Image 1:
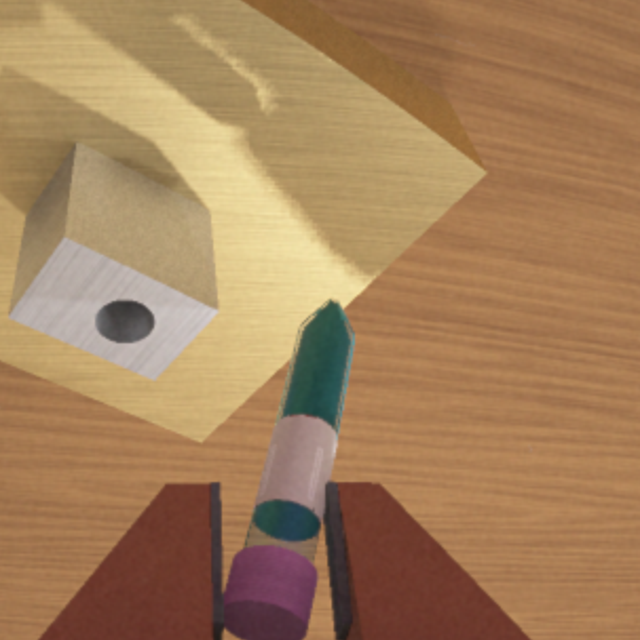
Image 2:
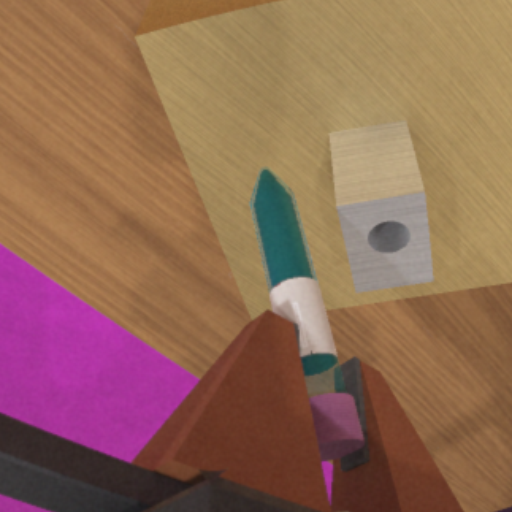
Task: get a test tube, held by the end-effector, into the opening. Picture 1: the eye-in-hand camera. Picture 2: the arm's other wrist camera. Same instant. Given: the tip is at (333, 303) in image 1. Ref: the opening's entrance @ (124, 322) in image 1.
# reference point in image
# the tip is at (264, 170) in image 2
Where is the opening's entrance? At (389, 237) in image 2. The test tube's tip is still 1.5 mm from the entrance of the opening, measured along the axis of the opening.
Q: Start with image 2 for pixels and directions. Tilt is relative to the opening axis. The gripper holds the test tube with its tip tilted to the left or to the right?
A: The tip is tilted to the left.
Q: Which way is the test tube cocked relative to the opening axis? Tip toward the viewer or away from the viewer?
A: Toward
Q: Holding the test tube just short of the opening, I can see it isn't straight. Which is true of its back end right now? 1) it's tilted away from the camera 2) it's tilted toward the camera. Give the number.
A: 1
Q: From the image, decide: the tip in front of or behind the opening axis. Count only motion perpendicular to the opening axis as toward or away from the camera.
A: In front
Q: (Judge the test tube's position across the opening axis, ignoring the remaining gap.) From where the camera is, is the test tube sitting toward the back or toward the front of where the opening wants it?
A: front
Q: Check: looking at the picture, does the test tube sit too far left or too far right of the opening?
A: Too far left
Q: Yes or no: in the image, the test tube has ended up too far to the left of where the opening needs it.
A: Yes
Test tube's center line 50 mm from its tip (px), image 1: (292, 495)
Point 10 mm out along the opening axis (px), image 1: (124, 356)
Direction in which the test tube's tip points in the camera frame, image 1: [0.24, -0.75, 0.62]
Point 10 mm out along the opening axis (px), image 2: (393, 262)
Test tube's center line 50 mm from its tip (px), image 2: (306, 343)
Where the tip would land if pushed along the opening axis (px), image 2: (264, 166)
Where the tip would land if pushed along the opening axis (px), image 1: (332, 298)
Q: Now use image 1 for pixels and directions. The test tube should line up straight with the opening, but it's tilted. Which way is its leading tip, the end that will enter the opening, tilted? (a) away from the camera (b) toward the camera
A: a
